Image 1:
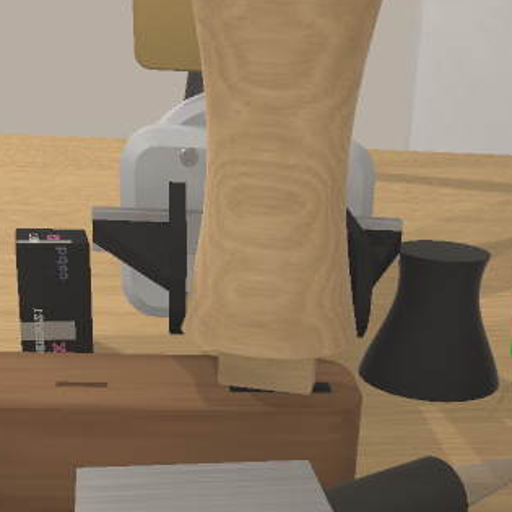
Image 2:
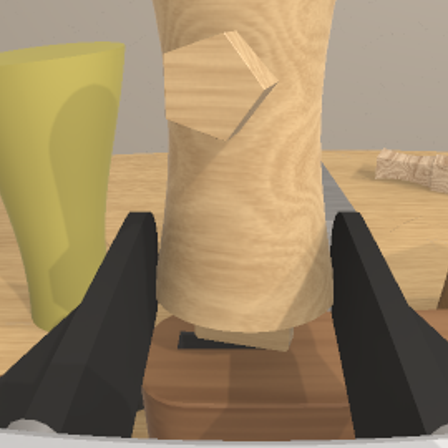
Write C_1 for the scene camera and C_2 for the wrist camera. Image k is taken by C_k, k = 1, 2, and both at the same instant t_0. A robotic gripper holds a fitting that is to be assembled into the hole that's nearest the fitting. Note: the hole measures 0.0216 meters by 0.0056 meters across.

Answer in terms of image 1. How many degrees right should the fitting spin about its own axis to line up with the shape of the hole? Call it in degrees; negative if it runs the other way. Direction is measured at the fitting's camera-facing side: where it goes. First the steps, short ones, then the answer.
Across its bottom, its midline runs from (222, 380) to (310, 390)
Matched to the hole, that would run from (221, 385) to (310, 386)
So it's rolled about 15° left
Answer: +15

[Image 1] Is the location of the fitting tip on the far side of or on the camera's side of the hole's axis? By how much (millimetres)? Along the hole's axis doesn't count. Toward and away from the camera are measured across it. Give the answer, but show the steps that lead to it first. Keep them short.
Image 1: bottom at (266, 385), hole at (280, 387)
Image 2: bottom at (244, 339), hole at (229, 340)
Let g be the gap along the axis, d the offset away from image 1's camera, and s the offset to the right in image 1
s ≈ -3.1 mm
In image 1 it looks 0.1 mm out along the axis: 0.93 g + 0.36 d = 0.1
In image 2 it looks 0.2 mm out along the axis: 0.81 g - 0.58 d + 0.08 s = 0.2
Solving: g = 0.3 mm, d = -0.4 mm
Answer: 0.4 mm to the camera's side

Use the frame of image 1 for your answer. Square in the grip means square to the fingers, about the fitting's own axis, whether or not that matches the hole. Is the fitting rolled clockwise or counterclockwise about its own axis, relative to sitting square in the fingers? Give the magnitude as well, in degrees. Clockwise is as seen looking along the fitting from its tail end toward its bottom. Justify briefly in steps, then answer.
Across its bottom, its midline runs from (222, 380) to (310, 390)
Square in the fingers, that would run from (221, 385) to (310, 386)
So it's rolled about 15° clockwise
Answer: 15° clockwise

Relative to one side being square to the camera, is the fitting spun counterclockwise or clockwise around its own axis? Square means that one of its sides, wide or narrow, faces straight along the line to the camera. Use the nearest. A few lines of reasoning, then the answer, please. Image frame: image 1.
Across its bottom, its midline runs from (222, 380) to (310, 390)
Square to the camera, that would run from (221, 383) to (311, 388)
So it's rolled about 10° clockwise
Answer: Clockwise

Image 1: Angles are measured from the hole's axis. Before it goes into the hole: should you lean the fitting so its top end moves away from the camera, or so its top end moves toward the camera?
away

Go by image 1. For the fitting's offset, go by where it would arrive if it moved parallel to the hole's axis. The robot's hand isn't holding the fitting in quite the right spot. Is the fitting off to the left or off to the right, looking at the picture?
It's off to the left.

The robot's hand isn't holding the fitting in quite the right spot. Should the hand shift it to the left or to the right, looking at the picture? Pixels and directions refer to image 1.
It should shift it to the right.
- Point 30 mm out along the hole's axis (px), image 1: (287, 254)
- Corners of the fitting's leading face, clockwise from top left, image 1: (225, 376), (312, 386), (309, 394), (220, 384)
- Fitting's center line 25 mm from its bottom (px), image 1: (271, 276)
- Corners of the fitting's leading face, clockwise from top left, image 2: (204, 326), (290, 339), (286, 351), (197, 337)
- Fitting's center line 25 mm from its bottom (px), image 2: (244, 234)
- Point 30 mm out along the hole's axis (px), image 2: (228, 214)
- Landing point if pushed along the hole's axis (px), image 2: (244, 340)
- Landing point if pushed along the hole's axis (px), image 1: (266, 387)

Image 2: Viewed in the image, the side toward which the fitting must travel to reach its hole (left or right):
Left

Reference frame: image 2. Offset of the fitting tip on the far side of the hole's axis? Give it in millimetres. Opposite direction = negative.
+0.1
